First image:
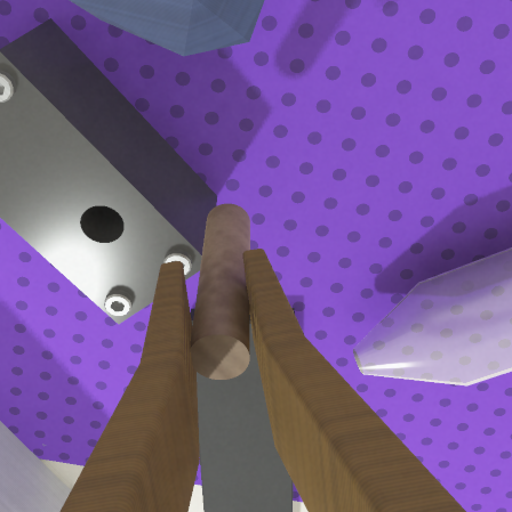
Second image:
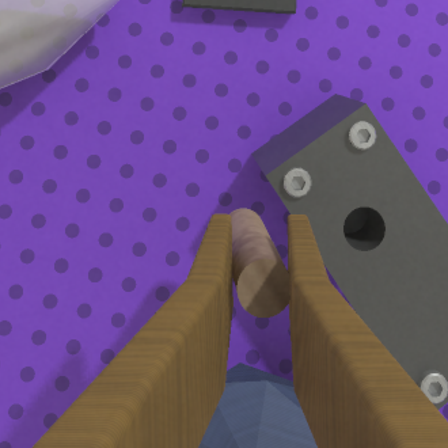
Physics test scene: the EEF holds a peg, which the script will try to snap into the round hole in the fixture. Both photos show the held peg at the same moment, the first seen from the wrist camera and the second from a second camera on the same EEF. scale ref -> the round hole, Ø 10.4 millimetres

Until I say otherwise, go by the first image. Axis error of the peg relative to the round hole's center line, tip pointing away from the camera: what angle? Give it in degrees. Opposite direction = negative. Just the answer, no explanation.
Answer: -1.1
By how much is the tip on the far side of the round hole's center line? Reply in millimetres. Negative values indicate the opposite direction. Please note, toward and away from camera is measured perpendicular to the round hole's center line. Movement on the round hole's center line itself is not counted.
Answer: -10
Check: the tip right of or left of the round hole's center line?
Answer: right
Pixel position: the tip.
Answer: (228, 222)
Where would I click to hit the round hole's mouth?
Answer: (102, 224)
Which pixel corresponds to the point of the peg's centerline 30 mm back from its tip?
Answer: (221, 320)
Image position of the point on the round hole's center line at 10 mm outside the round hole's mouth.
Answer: (90, 250)
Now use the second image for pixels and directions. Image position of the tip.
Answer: (243, 230)
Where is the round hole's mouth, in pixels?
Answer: (364, 228)
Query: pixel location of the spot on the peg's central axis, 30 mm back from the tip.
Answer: (259, 272)
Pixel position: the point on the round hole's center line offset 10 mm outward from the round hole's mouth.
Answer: (377, 241)
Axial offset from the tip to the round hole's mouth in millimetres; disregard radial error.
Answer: 1 mm
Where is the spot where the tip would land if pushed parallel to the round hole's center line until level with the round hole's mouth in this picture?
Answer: (242, 228)
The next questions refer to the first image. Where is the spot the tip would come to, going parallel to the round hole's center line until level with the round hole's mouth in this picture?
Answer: (228, 219)
